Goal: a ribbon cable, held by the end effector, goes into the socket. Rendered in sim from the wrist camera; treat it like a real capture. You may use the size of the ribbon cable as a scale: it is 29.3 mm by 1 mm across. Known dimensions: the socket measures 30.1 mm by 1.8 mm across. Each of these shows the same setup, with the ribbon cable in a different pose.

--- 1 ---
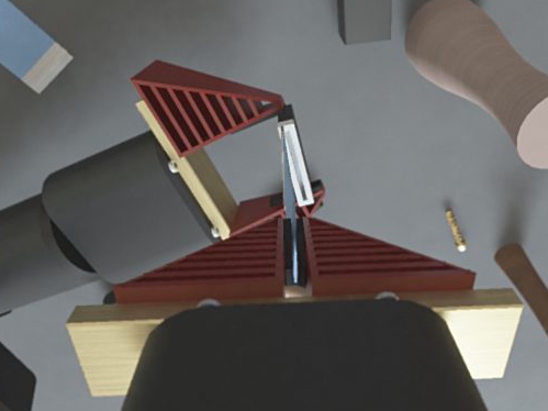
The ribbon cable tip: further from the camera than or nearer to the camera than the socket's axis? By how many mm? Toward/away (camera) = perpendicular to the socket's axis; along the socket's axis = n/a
3.7 mm nearer
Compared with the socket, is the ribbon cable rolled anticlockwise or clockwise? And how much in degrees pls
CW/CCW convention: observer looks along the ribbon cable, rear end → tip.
13 degrees clockwise
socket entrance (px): (296, 167)
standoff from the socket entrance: 3.1 mm

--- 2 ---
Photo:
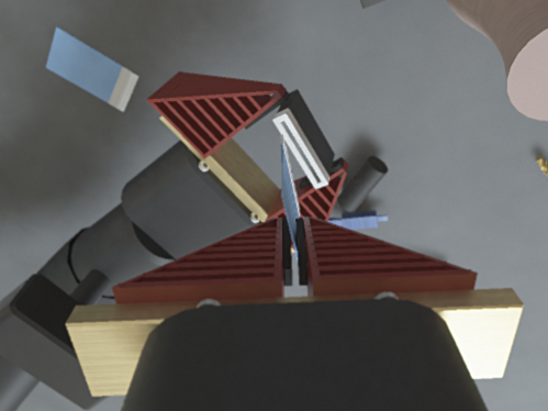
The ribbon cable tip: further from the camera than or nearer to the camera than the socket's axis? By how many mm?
2.3 mm further
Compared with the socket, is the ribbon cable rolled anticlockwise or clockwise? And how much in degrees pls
18 degrees clockwise
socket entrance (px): (301, 153)
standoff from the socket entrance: 10.7 mm

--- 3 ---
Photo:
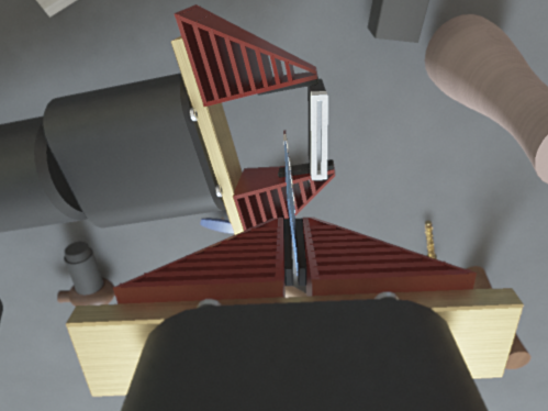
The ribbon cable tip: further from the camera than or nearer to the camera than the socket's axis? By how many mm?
5.7 mm further
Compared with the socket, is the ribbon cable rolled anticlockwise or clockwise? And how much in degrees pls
5 degrees anticlockwise
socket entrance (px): (319, 139)
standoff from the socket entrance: 8.2 mm

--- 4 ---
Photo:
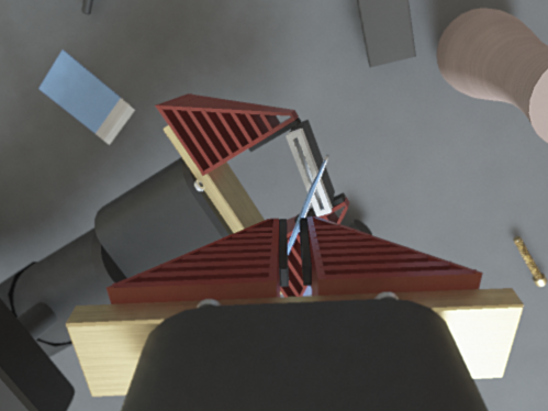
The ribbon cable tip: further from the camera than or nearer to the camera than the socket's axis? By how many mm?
4.0 mm further
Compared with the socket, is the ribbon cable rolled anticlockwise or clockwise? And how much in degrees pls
40 degrees clockwise
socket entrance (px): (309, 175)
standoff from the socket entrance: 2.1 mm

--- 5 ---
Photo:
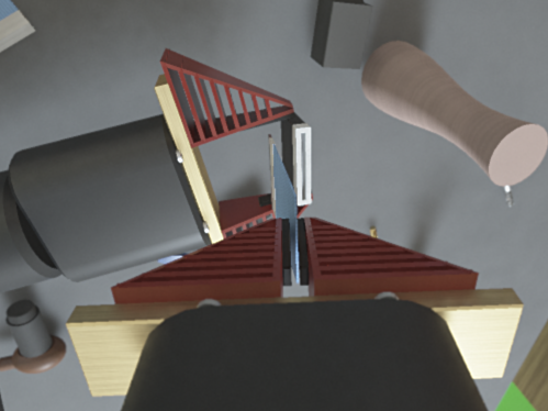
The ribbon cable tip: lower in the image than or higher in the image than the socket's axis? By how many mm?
5.5 mm higher
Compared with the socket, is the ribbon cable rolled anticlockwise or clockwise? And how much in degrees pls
0 degrees
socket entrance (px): (303, 167)
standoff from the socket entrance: 11.1 mm

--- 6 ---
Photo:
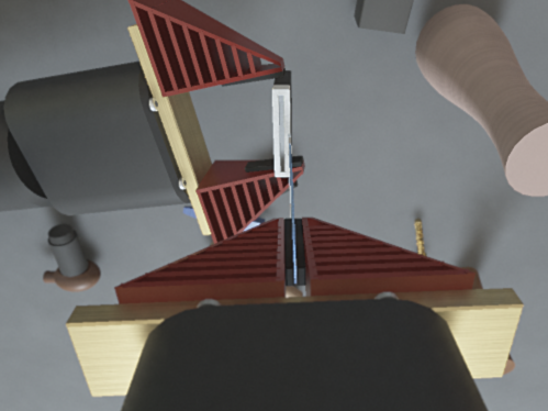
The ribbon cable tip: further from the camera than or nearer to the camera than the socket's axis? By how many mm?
12.7 mm further
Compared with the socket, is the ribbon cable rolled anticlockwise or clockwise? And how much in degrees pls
1 degree anticlockwise
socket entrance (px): (281, 135)
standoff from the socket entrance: 2.5 mm

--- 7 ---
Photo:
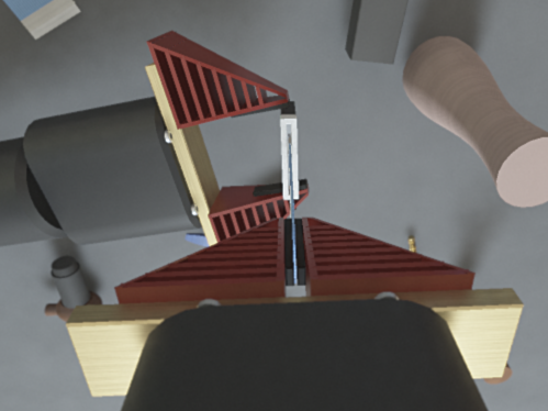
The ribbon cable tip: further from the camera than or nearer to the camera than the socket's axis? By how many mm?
0.0 mm
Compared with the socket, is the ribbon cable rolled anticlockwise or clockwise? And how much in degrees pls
0 degrees
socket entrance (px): (289, 160)
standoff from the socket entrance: 9.3 mm

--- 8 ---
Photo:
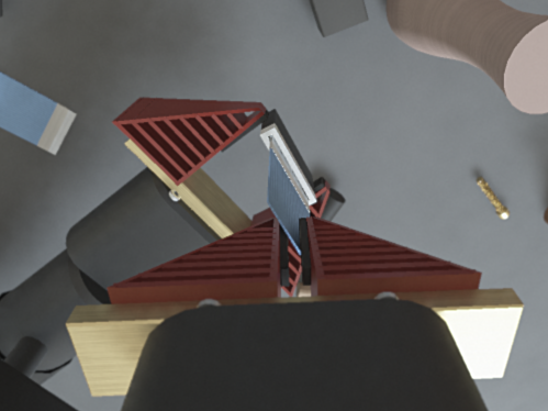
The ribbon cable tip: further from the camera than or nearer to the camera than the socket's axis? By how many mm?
0.2 mm further
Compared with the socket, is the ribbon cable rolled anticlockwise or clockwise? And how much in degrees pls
0 degrees
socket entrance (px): (289, 169)
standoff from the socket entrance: 0.2 mm
